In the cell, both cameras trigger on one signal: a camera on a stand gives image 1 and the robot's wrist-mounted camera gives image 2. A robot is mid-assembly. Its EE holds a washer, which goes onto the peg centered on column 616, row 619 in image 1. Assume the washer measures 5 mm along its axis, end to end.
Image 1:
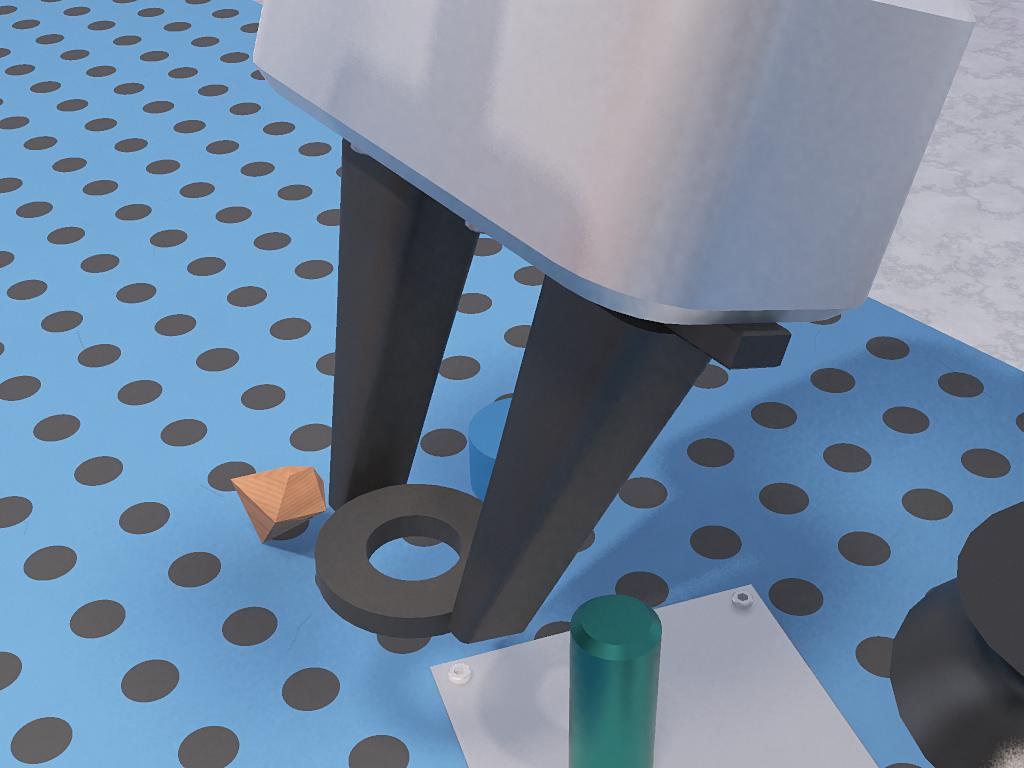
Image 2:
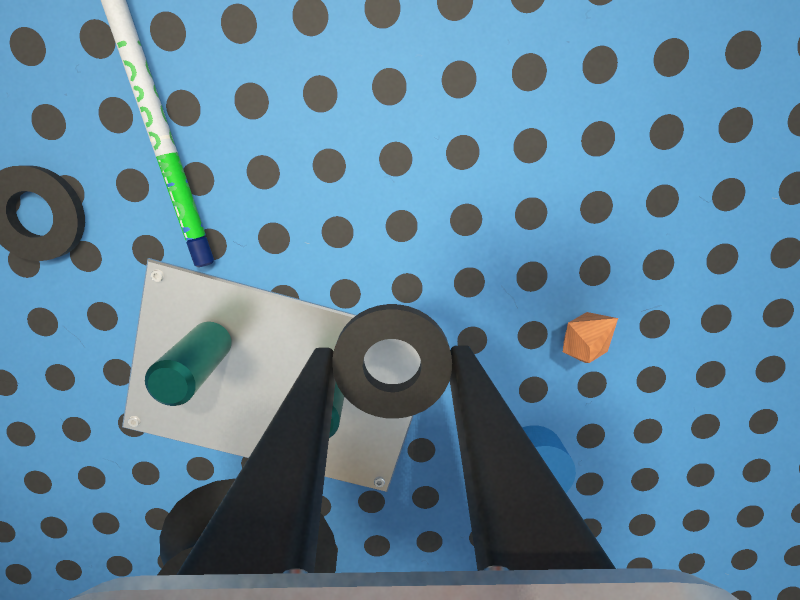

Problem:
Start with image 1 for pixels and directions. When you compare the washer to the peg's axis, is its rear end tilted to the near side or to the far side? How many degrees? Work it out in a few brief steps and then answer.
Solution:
If it were straight, the washer would be seen about 48° from end-on
It's seen about 47° from end-on
Its rear end leans 48 - 47 = 1° to the near side, so its leading end points to the far side
=> 1° to the near side
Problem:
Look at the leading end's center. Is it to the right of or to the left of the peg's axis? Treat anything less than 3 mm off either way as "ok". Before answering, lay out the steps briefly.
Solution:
Leading end at [414, 568], peg at [616, 619]
Gap along the axis ≈ 7.5 mm
Pushed straight on, it lands at [416, 596]
Its miss has a component of 198.9 px left
Scale that way ≈ 5.22 px/mm
Offset = 198.9 / 5.22 = 38.1 mm
=> left
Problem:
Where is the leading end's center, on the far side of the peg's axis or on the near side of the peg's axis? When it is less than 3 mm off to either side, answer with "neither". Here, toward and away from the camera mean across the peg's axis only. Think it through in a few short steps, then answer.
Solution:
Image 1: leading end at [414, 568], peg at [616, 619]
Image 2: leading end at [392, 358], peg at [314, 423]
Let g be the gap along the axis, d the offset away from image 1's camera, and s the offset to the right in image 1
s ≈ -38.1 mm
In image 1 it looks 7.6 mm out along the axis: 0.71 g + 0.7 d + 0.07 s = 7.6
In image 2 it looks 18.5 mm across the axis (right is positive): 0.95 d - 0.31 s = 18.5
Solving: g = 7.5 mm, d = 7.0 mm
=> far side
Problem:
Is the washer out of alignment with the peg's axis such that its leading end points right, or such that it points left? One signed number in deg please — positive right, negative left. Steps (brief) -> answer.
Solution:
Leading end at [414, 568]
10 mm back along its center line: [413, 528]
If it were straight, that would be at [411, 528]
The difference has a component of 2.3 px right
At about 5.37 px/mm, that's 2.3 / 5.37 = 0.4 mm
Its rear end leans asin(0.4 / 10) = 2° that way, so its leading end points left
=> -2
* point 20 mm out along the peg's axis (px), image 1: [619, 539]
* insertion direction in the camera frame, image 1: [0.01, 0.82, 0.58]
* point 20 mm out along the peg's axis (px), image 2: [304, 456]
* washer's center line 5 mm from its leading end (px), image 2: [392, 365]
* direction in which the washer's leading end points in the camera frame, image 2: [0.03, -0.31, 0.95]
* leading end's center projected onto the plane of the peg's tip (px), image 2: [392, 349]
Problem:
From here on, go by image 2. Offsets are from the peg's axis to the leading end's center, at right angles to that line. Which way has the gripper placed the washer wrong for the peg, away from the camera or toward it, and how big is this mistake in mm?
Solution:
Toward the camera, 31.6 mm.
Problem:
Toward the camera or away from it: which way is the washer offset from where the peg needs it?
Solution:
Toward
